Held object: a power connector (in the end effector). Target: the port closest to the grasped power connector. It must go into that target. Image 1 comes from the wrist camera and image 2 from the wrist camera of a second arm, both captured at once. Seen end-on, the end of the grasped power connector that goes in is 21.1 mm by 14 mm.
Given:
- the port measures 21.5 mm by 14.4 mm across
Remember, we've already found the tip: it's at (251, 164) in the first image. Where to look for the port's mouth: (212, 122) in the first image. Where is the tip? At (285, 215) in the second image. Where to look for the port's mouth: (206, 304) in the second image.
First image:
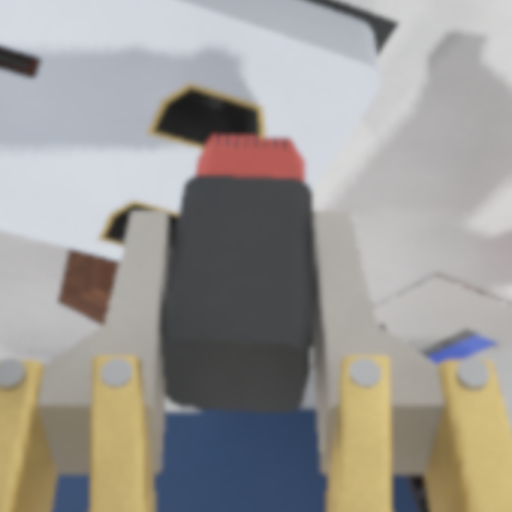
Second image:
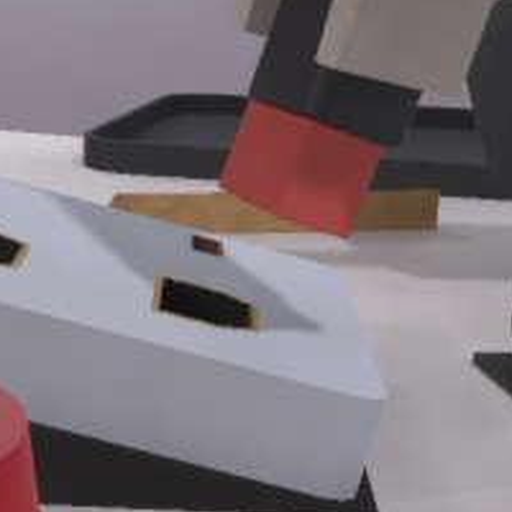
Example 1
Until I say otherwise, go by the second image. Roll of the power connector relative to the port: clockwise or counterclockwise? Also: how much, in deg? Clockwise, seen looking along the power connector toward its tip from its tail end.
counterclockwise, 22°
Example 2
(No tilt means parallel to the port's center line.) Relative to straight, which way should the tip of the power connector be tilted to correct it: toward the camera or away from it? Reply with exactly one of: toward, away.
away
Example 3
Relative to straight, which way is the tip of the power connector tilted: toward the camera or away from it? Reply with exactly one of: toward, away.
toward
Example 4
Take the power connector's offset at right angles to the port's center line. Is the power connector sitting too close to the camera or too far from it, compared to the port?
Too close
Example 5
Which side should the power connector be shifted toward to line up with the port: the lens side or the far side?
the far side
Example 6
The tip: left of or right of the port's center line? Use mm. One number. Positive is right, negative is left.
7.8
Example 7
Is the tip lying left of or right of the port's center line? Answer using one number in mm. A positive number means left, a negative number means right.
-7.8
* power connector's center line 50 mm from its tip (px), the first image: (235, 362)
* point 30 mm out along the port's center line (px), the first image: (208, 227)
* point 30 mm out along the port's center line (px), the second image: (259, 115)
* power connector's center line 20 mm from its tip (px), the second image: (334, 85)
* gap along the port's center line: 17.6 mm
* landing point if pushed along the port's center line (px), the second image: (252, 326)
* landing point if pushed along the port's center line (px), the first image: (250, 106)
